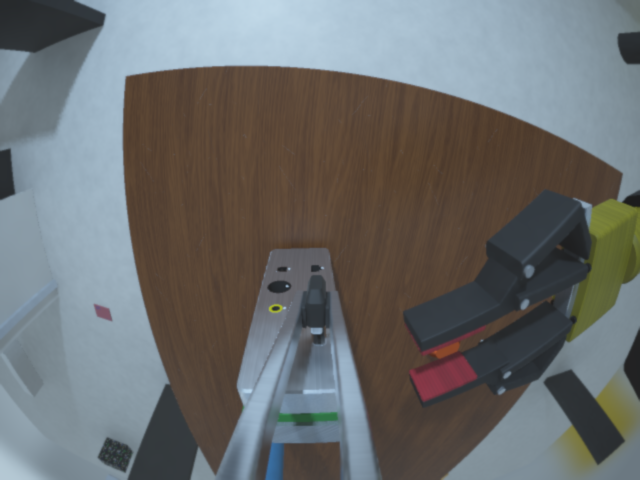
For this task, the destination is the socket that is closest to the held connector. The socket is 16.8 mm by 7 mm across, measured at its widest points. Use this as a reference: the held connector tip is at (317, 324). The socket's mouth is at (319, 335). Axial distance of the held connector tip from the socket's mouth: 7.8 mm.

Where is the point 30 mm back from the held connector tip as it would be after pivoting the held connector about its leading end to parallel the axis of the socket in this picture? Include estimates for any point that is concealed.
(316, 282)

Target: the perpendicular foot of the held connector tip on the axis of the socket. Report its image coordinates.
(318, 325)

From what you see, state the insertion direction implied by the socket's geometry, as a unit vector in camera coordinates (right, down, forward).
[0.01, 0.92, 0.38]

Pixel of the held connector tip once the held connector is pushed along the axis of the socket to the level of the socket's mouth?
(317, 334)

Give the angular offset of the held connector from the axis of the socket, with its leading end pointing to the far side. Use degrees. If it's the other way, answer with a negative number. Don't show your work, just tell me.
2

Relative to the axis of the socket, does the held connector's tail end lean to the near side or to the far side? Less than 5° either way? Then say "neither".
neither

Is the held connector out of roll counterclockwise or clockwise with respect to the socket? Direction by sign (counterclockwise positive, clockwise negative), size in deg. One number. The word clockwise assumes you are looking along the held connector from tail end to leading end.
-5

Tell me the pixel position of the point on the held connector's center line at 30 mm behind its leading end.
(316, 283)

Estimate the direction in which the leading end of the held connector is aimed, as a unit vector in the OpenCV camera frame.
[0.01, 0.91, 0.42]

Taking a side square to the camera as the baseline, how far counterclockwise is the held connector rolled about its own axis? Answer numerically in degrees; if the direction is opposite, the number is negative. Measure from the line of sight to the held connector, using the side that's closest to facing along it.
-4
